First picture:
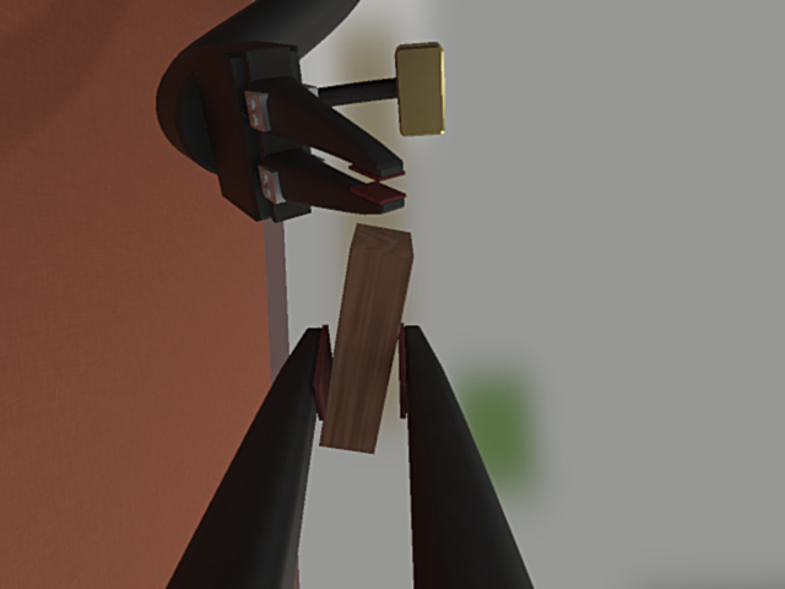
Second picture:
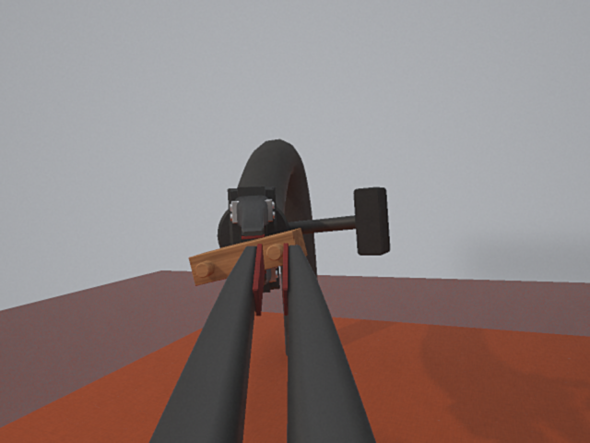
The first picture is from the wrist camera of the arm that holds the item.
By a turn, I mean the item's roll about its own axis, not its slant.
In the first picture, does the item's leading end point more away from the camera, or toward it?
Away
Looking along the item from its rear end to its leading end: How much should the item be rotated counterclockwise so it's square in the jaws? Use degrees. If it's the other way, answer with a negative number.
11.7
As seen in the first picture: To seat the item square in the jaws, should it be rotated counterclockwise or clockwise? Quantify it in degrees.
11.7 deg counterclockwise
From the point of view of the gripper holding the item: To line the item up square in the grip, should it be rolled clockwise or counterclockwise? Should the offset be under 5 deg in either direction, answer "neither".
Counterclockwise
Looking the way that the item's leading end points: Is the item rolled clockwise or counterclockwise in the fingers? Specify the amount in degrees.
11.7 deg clockwise
